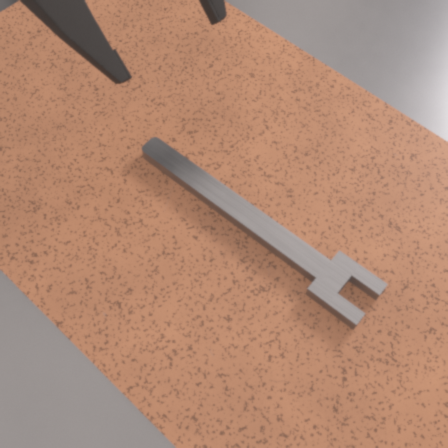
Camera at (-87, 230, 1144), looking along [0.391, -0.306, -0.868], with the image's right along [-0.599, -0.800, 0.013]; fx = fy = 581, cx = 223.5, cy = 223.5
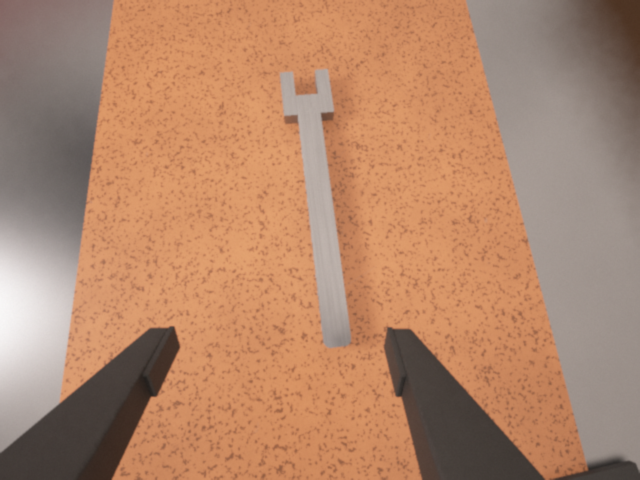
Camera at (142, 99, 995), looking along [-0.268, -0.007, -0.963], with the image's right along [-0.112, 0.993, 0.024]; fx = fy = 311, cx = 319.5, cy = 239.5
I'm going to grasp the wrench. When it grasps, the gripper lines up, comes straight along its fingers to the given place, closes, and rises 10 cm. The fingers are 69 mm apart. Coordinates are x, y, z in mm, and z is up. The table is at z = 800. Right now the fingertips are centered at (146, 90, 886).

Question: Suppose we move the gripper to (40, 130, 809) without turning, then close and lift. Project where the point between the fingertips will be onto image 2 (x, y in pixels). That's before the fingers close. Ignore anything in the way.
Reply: (376, 173)

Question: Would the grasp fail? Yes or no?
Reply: Yes
